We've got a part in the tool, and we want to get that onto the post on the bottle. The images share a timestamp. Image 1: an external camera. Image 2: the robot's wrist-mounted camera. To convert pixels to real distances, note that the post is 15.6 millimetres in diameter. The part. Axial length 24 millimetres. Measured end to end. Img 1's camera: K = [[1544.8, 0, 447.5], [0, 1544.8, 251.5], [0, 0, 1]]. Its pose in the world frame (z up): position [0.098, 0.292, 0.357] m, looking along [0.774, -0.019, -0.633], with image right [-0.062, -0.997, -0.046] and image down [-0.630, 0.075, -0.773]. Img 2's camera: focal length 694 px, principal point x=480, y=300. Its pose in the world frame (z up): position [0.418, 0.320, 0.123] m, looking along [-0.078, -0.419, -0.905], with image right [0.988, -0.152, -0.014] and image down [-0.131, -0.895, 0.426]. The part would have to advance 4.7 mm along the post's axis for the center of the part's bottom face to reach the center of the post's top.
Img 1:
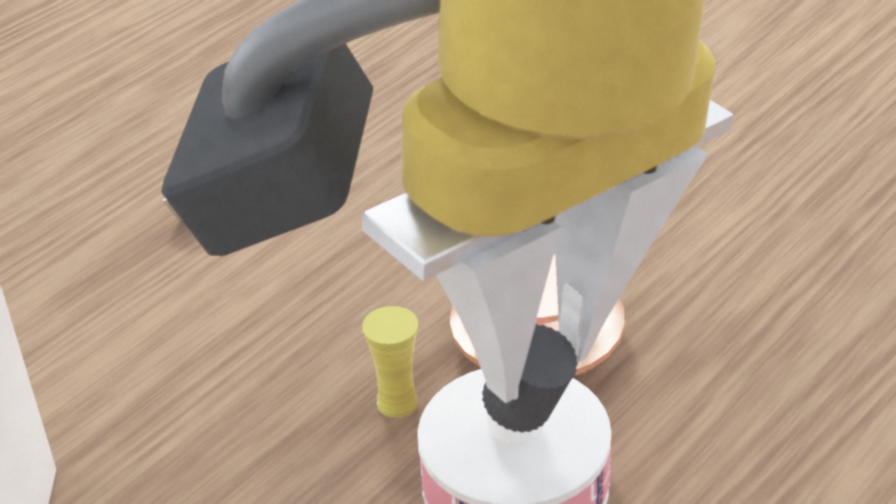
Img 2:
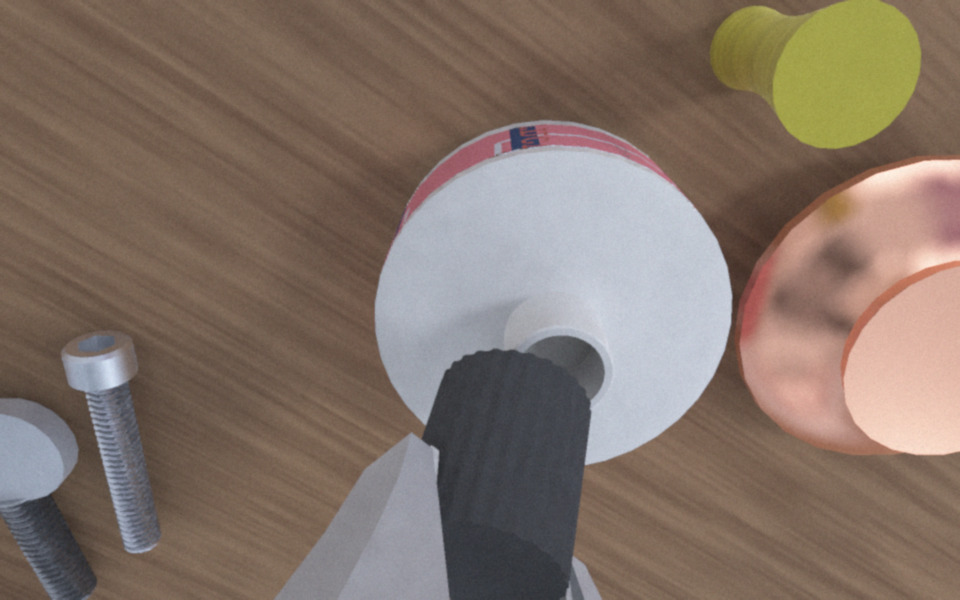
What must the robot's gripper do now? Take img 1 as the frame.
Swing the part's tail end 17° left and 14° away from the camera, pivoting on its leading end. Shift the part 1 mm left and 7 mm away from the camera. Then slide it straight on.
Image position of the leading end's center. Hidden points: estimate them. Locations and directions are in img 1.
x=516, y=400
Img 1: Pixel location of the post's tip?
x=513, y=396
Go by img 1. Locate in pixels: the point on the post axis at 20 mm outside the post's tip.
x=511, y=345
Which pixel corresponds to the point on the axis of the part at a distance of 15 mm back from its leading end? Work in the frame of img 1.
x=531, y=373
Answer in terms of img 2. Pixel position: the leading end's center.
x=514, y=401
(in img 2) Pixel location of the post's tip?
x=560, y=374
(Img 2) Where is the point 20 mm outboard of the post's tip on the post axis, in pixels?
x=575, y=464
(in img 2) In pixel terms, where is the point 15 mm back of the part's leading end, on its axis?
x=492, y=496
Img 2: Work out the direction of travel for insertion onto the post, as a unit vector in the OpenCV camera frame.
[0.01, -0.43, 0.90]
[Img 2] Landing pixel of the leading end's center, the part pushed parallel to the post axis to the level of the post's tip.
x=513, y=383
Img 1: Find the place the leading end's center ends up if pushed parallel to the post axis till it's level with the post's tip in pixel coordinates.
x=517, y=412
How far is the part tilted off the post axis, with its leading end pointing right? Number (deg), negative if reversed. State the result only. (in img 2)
+14
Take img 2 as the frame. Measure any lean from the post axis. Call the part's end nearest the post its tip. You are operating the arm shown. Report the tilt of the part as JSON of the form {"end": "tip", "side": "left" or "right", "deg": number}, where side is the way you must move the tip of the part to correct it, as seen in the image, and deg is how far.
{"end": "tip", "side": "left", "deg": 14}
